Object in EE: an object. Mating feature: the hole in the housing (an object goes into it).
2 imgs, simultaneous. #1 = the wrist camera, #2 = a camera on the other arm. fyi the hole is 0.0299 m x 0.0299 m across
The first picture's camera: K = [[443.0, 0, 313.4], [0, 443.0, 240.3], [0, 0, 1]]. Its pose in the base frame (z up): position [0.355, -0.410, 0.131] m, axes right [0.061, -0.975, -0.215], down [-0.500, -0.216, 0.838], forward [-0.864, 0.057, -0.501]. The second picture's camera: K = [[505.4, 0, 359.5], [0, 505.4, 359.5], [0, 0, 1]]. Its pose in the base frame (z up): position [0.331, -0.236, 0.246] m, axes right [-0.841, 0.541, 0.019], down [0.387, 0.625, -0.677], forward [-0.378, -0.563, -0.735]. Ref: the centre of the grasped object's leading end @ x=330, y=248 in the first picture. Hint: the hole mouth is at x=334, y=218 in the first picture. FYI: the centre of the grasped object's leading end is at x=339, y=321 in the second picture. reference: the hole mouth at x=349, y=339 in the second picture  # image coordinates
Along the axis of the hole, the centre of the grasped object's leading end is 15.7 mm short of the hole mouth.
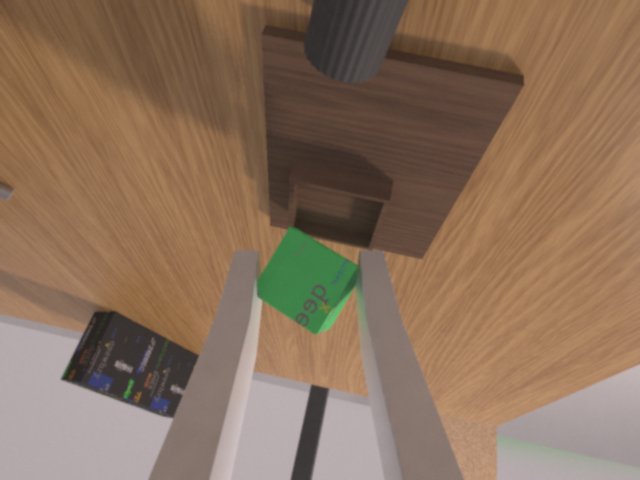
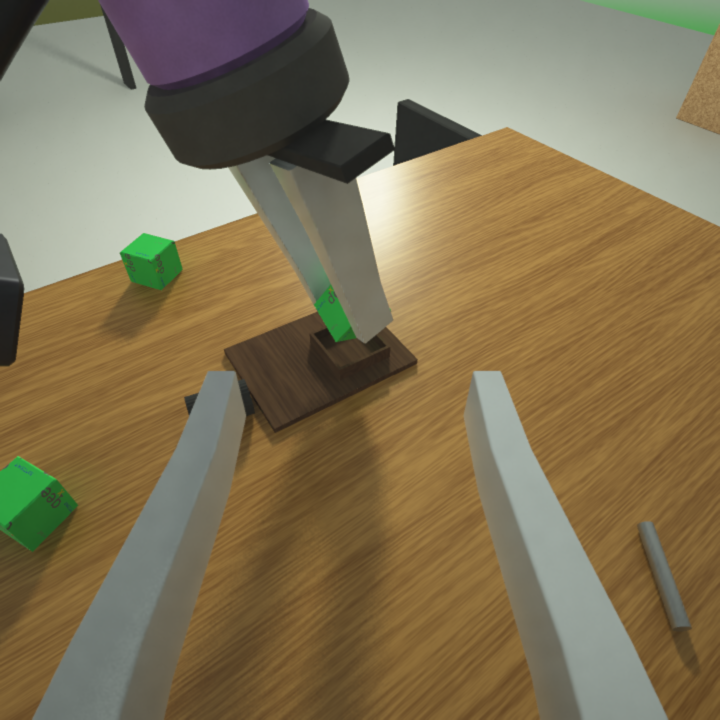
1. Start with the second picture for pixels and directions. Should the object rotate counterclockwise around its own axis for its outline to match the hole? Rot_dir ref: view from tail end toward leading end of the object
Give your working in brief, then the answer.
Across its leading end, its midline runs from x=329, y=304 to x=350, y=338
Matched to the hole, that would run from x=330, y=304 to x=348, y=338
So it's rolled about 5° counterclockwise
=> no
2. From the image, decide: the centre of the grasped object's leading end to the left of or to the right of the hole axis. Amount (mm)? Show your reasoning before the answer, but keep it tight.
Leading end at x=339, y=321, hole at x=349, y=339
Gap along the axis ≈ 15.7 mm
Pushed straight in, it lands at x=340, y=342
Its miss has a component of 9.6 px left
Scale that way ≈ 1.78 px/mm
Offset = 9.6 / 1.78 = 5.4 mm
=> left, 5.4 mm
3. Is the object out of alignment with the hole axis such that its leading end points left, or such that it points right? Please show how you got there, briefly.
Leading end at x=339, y=321
10 mm back along its center line: x=350, y=310
If it were straight, that would be at x=339, y=307
The difference has a component of 10.6 px right
At about 1.91 px/mm, that's 10.6 / 1.91 = 5.5 mm
Its tail end leans asin(5.5 / 10) = 33° that way, so its leading end points left
=> left
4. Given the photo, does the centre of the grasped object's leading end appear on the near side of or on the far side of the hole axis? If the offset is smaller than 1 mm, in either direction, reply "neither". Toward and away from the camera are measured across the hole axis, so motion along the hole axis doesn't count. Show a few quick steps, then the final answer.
The second picture: leading end at x=339, y=321, hole at x=349, y=339
The first picture: leading end at x=330, y=248, hole at x=334, y=218
Let g be the gap along the axis, d the offset away from the second picture's camera, and s the offset to the right in the second picture
s ≈ -5.4 mm
In the second picture it looks 9.7 mm out along the axis: 0.71 g + 0.71 d + 0.01 s = 9.7
In the first picture it looks 1.0 mm across the axis (right is positive): 0.87 d - 0.5 s = 1.0
Solving: g = 15.7 mm, d = -2.0 mm
=> near side
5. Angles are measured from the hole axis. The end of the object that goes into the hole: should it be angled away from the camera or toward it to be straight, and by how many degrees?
Toward the camera, 2°
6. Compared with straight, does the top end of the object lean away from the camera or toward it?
toward
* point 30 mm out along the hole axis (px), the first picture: x=316, y=294
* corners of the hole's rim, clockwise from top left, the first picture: x=293, y=183, x=384, y=202, x=368, y=248, x=292, y=231
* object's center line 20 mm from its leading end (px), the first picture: x=298, y=301
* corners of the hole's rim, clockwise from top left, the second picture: x=313, y=333, x=357, y=315, x=386, y=345, x=340, y=367
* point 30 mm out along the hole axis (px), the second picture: x=349, y=298
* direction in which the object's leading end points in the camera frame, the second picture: [-0.57, 0.54, 0.62]
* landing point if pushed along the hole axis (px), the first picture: x=339, y=210
